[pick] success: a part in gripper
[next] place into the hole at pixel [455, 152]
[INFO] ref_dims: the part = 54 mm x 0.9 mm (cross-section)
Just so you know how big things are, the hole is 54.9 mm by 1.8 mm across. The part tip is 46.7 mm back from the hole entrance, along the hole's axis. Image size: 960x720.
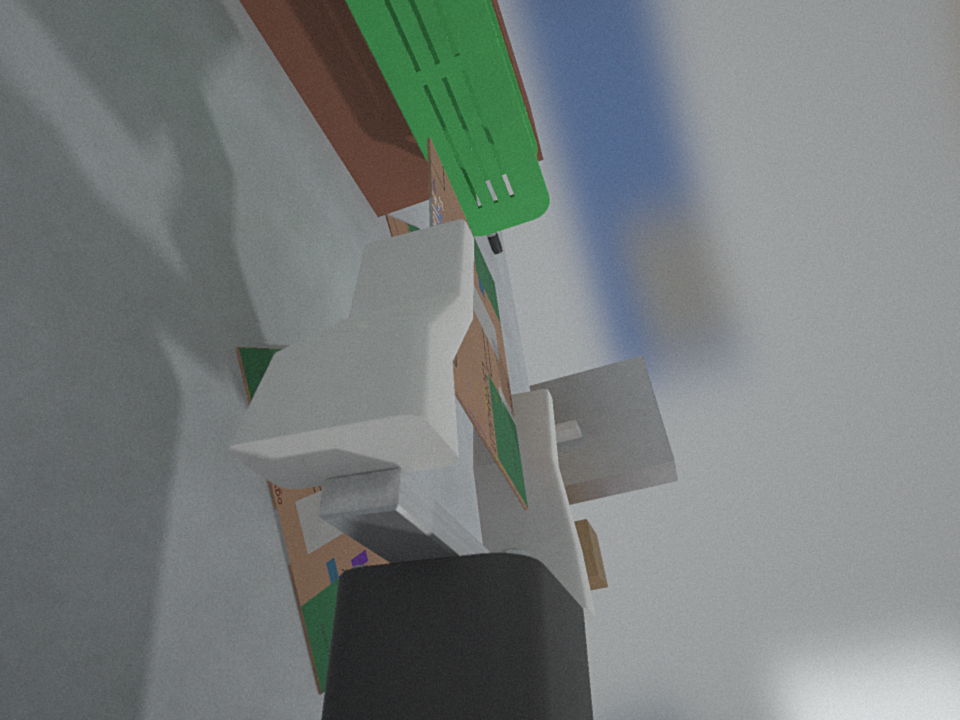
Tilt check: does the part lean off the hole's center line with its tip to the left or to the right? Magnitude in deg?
0.3° right
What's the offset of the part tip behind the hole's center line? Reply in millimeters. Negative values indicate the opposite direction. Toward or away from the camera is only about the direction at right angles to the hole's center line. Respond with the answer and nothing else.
-10.1
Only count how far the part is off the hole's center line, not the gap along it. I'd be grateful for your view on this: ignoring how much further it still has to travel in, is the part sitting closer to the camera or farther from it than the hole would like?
closer
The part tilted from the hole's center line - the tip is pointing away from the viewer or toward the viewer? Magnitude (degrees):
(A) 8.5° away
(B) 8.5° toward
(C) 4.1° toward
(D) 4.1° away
A
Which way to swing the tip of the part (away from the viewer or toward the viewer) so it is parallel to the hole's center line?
toward
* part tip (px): (464, 217)
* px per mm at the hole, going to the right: 2.8
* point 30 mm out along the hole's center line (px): (461, 207)
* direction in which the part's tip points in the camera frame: [-0.08, -0.71, 0.71]
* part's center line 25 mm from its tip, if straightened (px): (470, 277)
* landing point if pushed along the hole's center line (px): (453, 127)
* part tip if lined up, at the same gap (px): (465, 242)
